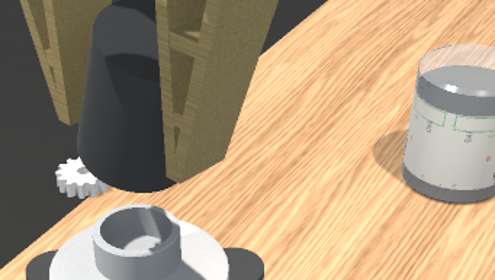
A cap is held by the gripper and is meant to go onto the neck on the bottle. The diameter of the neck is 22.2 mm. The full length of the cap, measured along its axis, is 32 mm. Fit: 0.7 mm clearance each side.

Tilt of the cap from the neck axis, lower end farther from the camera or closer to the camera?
Farther
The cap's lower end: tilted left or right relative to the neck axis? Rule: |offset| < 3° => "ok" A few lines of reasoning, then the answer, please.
Lower end at (133, 151)
30 mm back along its center line: (156, 46)
If it were straight, that would be at (125, 27)
The difference has a component of 29.0 px right
At about 4.79 px/mm, that's 29.0 / 4.79 = 6.1 mm
Its back end leans asin(6.1 / 30) = 12° that way, so its lower end points left
So: Left
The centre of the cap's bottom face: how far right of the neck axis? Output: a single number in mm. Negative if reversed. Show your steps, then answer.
Lower end at (133, 151), neck at (136, 228)
Gap along the axis ≈ 22.4 mm
Pushed straight on, it lands at (139, 229)
Its miss has a component of 2.7 px right
Scale that way ≈ 3.99 px/mm
Offset = 2.7 / 3.99 = 0.7 mm
So: 0.7
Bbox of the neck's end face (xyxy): [93, 204, 178, 254]
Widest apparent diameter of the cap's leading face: 115 px
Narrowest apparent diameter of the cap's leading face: 80 px
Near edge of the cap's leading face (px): (133, 193)
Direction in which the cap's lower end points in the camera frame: [-0.19, 0.55, 0.81]
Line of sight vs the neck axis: 54°
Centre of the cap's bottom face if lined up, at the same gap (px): (130, 150)
